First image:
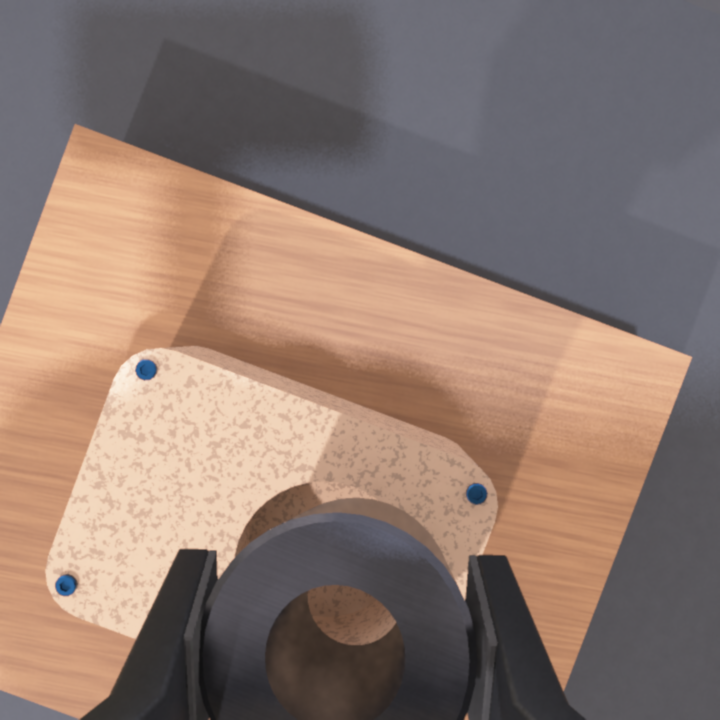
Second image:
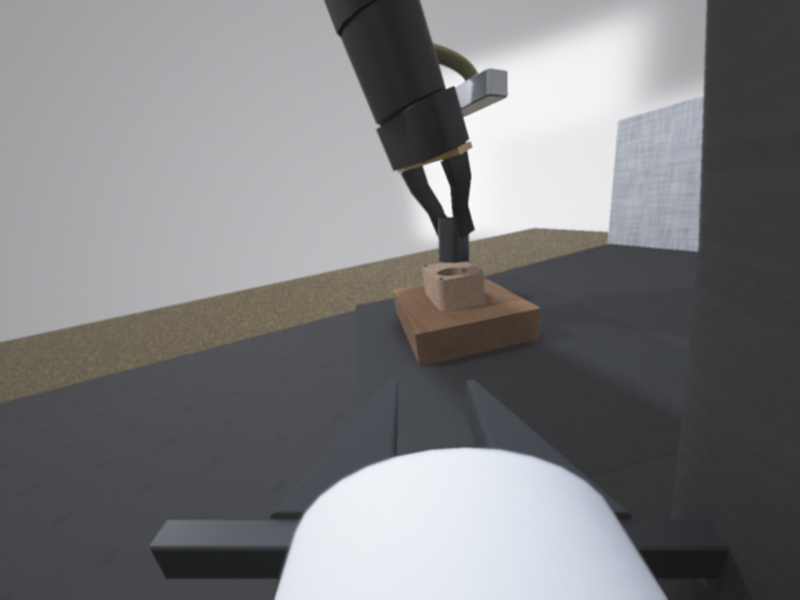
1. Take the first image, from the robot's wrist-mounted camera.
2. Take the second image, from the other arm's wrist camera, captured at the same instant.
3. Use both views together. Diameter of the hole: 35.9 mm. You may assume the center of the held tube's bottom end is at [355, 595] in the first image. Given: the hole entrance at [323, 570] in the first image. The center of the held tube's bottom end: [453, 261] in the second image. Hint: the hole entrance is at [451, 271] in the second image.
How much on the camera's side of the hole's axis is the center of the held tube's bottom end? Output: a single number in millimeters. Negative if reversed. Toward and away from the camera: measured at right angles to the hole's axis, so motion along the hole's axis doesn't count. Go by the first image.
-0.4
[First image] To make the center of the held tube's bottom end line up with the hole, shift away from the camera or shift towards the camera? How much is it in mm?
towards, 0.4 mm
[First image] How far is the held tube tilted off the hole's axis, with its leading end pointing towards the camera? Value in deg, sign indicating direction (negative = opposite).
-8
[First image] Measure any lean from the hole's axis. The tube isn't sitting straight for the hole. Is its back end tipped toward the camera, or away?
Toward
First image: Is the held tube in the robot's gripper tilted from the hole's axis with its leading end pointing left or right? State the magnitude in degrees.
right, 4°
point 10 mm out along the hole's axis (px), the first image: [321, 585]
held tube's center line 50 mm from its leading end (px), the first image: [334, 657]
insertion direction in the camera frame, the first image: [0.00, -0.02, 1.00]
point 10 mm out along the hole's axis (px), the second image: [451, 263]
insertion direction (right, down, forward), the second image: [0.14, 0.94, 0.32]
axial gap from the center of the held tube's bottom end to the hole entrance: 13.3 mm
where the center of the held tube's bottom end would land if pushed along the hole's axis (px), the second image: [454, 272]
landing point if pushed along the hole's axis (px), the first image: [355, 574]
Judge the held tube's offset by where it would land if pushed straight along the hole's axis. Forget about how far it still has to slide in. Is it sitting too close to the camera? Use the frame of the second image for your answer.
Yes
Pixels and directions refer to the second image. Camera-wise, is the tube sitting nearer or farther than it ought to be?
nearer
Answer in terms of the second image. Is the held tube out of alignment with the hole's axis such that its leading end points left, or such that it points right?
left
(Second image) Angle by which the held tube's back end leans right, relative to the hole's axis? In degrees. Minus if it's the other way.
5
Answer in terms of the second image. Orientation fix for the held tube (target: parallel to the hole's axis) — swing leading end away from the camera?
yes
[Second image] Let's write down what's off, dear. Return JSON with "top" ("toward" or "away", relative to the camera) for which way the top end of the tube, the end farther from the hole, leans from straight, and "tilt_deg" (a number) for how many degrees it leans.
{"top": "away", "tilt_deg": 8}
